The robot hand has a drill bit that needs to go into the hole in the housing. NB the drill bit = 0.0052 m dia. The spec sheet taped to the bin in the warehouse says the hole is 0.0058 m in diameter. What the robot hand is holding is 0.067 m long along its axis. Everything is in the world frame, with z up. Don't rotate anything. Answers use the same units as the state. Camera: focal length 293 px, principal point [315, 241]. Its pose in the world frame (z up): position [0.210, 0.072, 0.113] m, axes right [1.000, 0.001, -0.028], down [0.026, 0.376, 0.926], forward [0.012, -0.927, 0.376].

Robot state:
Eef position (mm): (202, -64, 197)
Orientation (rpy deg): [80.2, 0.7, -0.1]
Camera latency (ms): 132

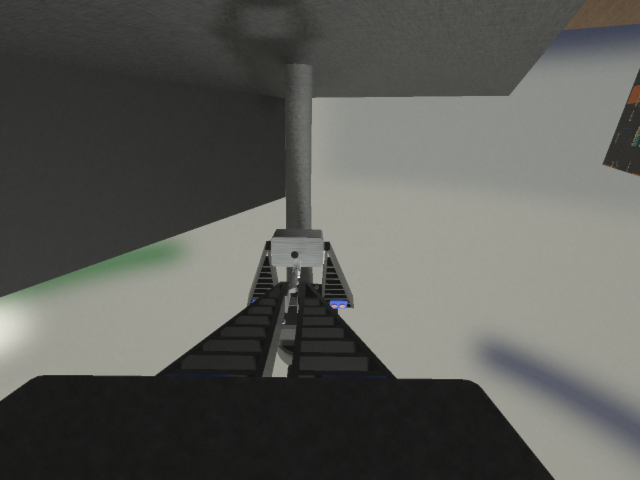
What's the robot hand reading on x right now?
202 mm
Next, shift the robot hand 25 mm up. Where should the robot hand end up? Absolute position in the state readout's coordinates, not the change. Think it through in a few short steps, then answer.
Now at (202, -64, 197)
Move by (0, 0, 25)
x: 202 + 0 = 202
y: -64 + 0 = -64
z: 197 + 25 = 222
So: (202, -64, 222)
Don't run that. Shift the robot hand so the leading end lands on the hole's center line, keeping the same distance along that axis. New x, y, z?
(199, -64, 195)
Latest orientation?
[80.2, 0.7, -0.1]
